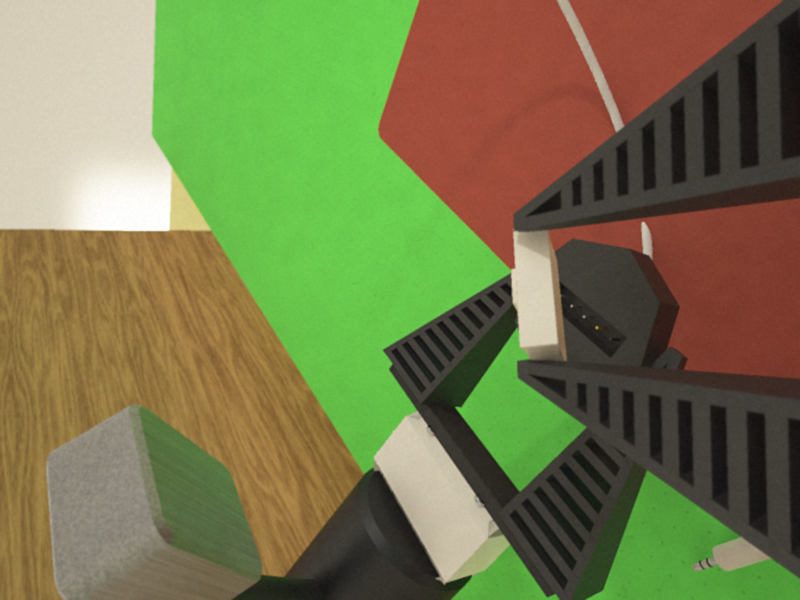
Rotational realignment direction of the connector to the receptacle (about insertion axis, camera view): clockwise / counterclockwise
counterclockwise
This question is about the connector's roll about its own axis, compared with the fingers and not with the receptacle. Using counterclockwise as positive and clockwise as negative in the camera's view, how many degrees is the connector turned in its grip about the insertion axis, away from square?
+7°
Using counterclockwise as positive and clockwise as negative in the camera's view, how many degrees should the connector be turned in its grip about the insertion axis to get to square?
-7°
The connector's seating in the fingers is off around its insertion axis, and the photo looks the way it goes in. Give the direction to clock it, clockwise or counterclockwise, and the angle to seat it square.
clockwise, 7°
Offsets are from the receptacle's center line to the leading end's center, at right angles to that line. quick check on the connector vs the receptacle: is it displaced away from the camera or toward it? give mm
toward the camera, 6 mm
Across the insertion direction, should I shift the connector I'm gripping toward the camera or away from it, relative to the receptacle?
I should shift it away from the camera.
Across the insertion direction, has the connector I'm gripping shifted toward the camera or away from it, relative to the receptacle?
It has shifted toward the camera.
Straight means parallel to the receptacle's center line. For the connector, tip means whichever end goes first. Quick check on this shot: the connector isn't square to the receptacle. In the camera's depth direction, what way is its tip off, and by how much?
Away from the camera, 20°
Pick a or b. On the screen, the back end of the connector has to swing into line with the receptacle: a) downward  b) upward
a
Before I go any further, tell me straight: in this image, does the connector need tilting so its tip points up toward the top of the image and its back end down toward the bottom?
Yes
